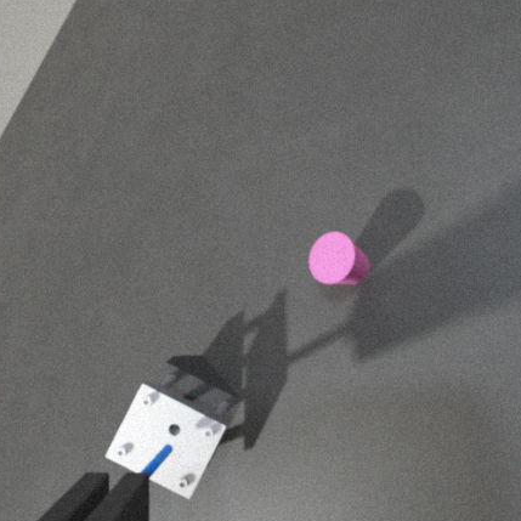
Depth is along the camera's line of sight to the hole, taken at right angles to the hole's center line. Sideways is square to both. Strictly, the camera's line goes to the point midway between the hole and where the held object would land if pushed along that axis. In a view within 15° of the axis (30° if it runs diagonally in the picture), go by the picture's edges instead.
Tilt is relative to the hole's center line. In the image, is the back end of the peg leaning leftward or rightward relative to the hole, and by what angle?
Leftward, 4.1°
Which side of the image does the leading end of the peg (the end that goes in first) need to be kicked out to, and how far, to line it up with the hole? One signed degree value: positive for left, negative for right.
4.1°
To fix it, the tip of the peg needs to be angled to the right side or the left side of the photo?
It needs to be angled to the left side.
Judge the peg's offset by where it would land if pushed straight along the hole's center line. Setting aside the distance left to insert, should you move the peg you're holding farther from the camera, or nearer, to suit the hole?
Nearer
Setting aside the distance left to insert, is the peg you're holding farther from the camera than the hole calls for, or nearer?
Farther
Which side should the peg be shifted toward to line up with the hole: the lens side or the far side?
the lens side
